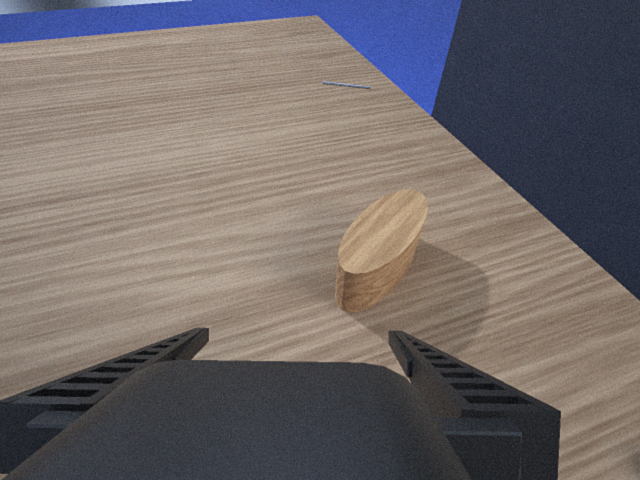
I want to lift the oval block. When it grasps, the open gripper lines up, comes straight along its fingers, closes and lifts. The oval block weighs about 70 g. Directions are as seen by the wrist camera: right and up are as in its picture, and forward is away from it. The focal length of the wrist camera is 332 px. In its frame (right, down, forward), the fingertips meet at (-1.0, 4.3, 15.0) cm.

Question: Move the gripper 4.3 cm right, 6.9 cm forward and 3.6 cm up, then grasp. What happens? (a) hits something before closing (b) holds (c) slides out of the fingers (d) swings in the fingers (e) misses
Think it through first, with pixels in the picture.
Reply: Open fingertips: (309, 249) and (432, 251)
Their height above the table: 2.7 cm
Way in: clear.
The fingers overlap it by 2.6 cm from their tips.
Width at the pads: 4.7 cm
Once gripped, the pads press on it about 10° from head-on.
Weight: about 70 g
Center of mass: (381, 248)
The pads can hold that.
Answer: b
